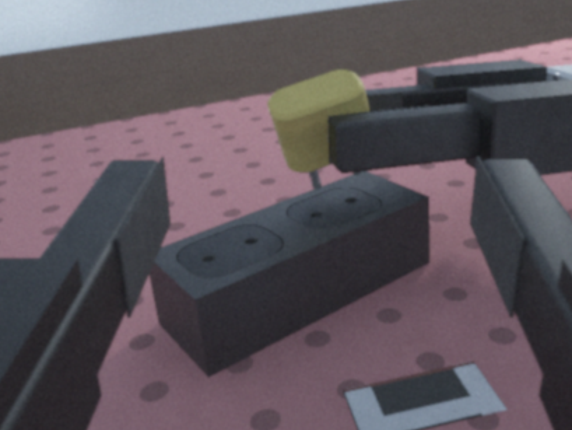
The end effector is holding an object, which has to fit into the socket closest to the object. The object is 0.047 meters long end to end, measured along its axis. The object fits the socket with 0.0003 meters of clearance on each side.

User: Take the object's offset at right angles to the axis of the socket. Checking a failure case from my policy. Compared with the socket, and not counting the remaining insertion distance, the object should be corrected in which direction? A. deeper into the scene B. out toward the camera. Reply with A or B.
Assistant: B
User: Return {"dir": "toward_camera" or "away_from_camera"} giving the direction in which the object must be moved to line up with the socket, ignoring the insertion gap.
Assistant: {"dir": "toward_camera"}
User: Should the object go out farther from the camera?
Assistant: No
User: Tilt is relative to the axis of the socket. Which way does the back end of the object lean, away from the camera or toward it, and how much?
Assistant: Toward the camera, 15 degrees.
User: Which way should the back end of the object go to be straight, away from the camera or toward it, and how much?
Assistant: Away from the camera, 15 degrees.
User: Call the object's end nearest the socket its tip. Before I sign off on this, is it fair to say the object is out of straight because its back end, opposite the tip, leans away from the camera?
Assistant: No
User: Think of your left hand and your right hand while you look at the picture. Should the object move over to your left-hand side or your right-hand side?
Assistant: It should move over to the left-hand side.
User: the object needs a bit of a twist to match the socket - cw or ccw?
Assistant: ccw
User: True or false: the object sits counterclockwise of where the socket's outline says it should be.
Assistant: False.
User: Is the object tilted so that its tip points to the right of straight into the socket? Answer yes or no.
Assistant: yes
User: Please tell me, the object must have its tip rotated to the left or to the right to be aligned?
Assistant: To the left.
